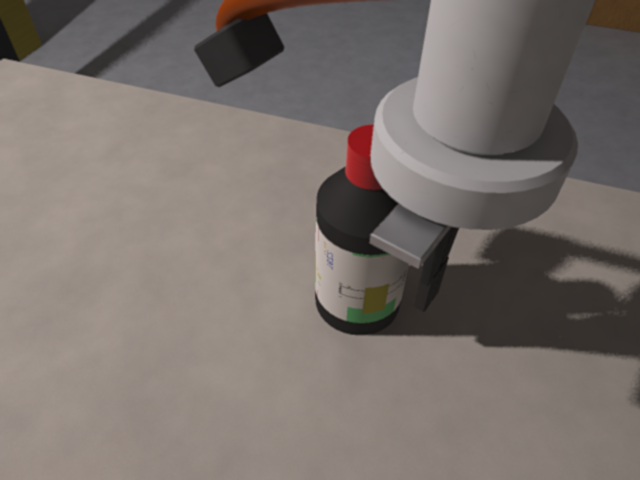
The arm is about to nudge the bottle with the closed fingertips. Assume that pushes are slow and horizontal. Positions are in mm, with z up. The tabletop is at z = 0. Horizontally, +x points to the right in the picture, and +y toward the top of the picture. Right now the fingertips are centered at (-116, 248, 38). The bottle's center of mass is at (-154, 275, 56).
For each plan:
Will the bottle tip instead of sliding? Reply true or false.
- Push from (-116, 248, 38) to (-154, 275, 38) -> false
